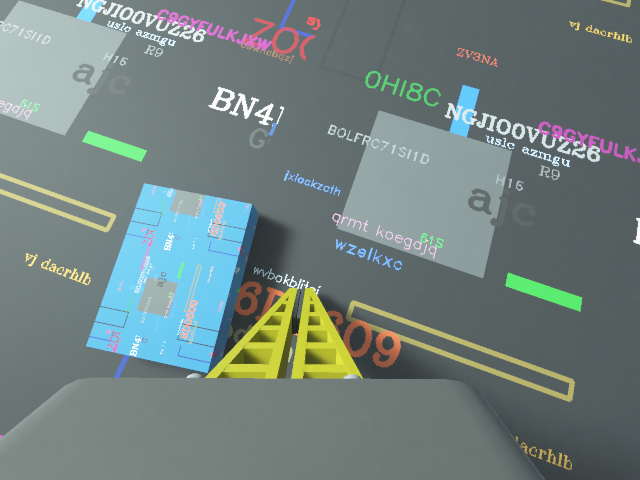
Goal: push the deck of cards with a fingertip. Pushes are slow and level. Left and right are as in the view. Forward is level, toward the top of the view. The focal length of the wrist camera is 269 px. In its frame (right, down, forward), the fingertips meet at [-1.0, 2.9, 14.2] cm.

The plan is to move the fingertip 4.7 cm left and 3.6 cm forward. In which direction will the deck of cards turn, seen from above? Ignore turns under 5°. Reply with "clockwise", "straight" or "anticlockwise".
anticlockwise

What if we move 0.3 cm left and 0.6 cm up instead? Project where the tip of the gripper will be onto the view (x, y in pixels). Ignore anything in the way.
[295, 295]
